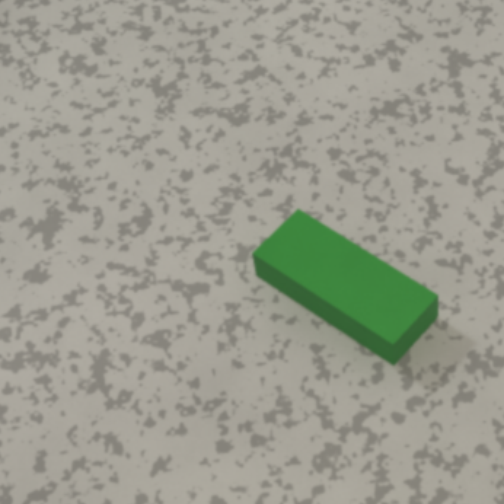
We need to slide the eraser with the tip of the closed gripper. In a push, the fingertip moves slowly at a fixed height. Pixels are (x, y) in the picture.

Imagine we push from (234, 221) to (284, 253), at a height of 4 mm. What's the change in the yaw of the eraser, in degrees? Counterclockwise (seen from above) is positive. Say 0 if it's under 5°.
0
